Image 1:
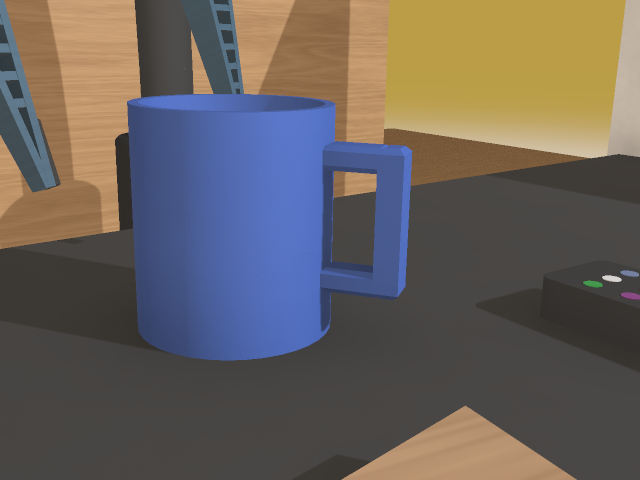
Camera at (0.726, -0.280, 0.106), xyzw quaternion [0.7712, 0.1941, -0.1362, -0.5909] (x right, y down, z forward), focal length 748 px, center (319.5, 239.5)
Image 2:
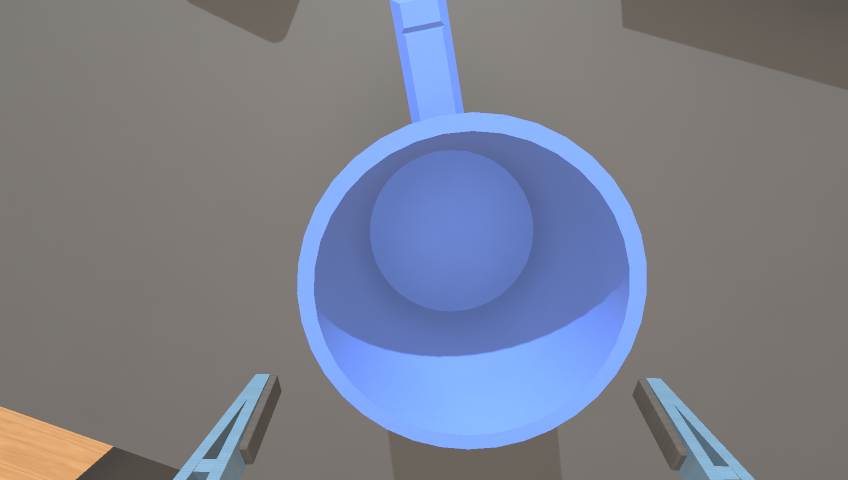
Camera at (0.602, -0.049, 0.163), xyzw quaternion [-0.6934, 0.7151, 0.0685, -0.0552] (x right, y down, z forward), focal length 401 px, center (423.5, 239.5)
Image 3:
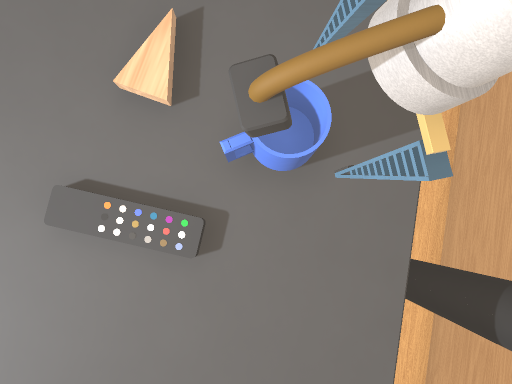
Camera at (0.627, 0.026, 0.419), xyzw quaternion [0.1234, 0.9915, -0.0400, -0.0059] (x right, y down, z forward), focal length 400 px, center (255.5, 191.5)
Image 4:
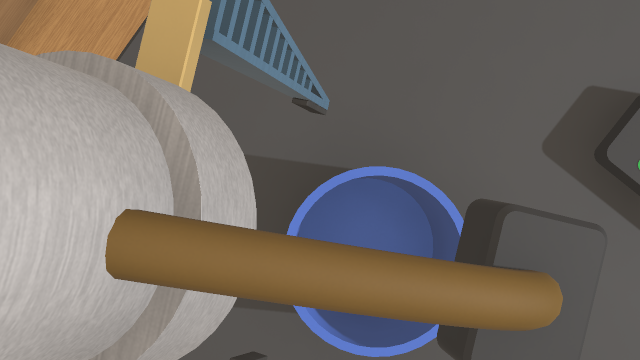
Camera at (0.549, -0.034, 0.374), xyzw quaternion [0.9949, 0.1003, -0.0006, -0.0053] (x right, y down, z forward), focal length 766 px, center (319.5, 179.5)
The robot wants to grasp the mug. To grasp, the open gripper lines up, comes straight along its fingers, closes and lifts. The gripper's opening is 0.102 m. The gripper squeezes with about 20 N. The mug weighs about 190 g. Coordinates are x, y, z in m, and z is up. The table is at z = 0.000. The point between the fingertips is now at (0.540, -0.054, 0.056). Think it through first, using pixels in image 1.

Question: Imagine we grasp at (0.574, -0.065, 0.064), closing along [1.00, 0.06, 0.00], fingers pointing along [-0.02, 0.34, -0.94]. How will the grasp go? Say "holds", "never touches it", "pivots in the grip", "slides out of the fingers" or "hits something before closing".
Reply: Open fingertips: (98, 146) and (349, 170)
Their height above the table: 0.064 m
Way in: clear.
The fingers overlap it by 0.021 m from their tips.
Width at the pads: 0.070 m
Once gripped, the pads press on it about 5° from head-on.
Weight: about 190 g
Center of mass: (249, 232)
The pads can hold that.
Answer: holds
